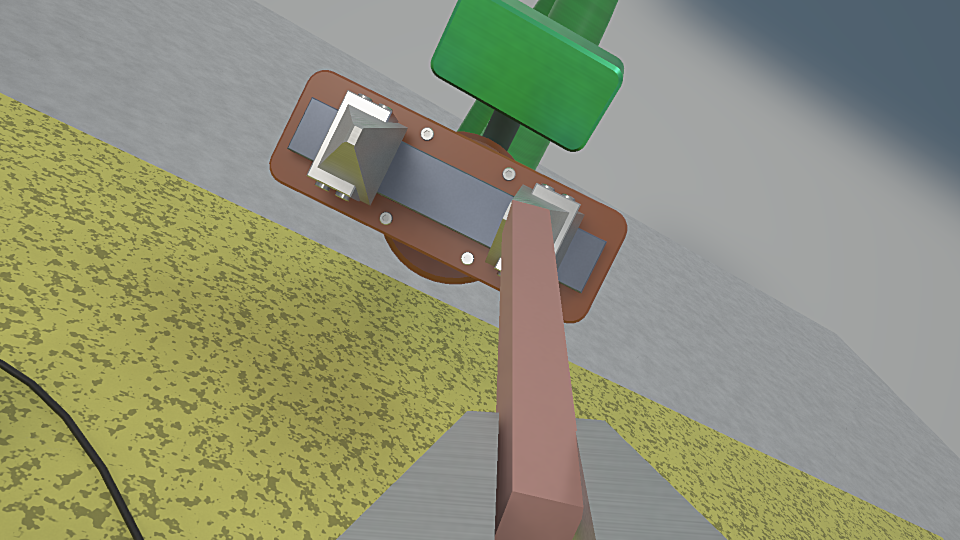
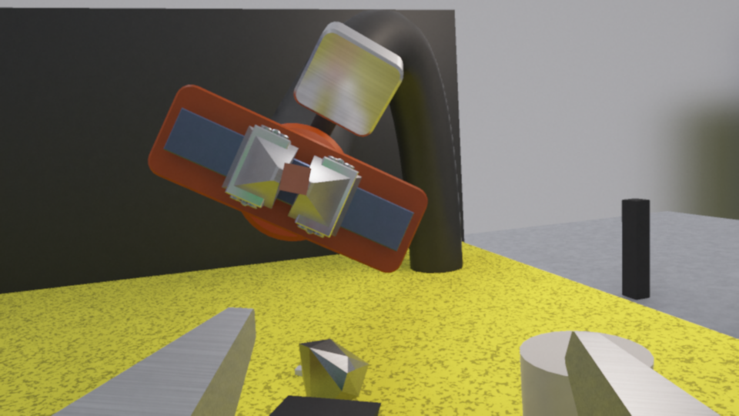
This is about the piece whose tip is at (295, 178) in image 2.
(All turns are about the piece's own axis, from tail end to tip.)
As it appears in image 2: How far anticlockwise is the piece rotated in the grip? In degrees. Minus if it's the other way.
12
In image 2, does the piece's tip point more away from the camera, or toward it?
toward
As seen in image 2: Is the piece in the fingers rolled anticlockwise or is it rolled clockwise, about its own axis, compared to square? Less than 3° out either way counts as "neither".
anticlockwise
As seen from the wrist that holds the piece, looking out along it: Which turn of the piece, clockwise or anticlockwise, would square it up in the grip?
anticlockwise
